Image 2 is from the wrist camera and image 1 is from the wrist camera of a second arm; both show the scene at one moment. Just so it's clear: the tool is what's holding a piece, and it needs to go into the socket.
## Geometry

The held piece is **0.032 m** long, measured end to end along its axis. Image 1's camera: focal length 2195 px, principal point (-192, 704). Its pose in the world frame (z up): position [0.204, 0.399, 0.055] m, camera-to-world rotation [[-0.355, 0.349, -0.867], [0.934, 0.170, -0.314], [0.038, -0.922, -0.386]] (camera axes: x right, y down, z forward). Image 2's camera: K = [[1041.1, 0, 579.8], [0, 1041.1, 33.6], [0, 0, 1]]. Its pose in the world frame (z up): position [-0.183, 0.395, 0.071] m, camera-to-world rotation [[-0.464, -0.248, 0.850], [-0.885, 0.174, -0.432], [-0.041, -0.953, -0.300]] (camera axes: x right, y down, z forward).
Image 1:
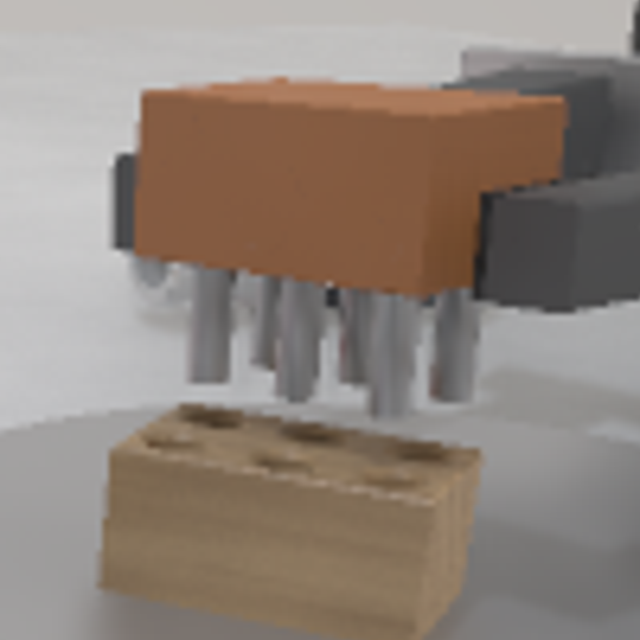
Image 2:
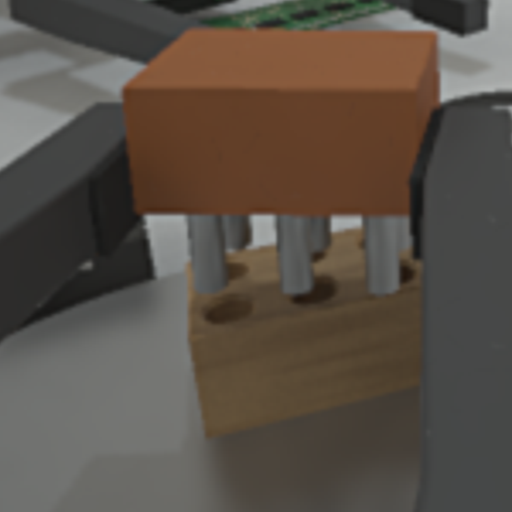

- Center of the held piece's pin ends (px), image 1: (326, 389)
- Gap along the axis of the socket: 5.1 mm
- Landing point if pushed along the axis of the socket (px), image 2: (311, 294)
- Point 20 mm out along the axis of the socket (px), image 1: (322, 266)
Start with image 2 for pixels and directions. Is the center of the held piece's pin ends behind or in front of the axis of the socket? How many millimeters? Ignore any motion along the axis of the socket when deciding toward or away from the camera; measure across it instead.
7.3 mm in front
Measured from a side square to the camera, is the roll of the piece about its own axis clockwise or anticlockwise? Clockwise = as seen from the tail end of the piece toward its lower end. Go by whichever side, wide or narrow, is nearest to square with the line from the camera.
Clockwise
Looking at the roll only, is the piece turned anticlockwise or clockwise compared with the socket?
Clockwise
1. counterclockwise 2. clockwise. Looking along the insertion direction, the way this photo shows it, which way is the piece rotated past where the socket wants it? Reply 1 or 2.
2
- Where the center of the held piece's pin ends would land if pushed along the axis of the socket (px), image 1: (320, 433)
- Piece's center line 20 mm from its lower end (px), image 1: (340, 208)
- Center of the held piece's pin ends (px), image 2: (307, 264)
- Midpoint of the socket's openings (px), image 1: (299, 447)
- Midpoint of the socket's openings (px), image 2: (308, 270)
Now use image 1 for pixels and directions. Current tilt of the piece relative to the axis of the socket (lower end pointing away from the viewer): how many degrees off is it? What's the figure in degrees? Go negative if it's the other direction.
-2
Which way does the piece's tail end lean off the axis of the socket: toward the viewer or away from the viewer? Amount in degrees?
2° away
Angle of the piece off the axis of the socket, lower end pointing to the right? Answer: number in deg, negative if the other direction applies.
3
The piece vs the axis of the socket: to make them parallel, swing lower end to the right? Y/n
No
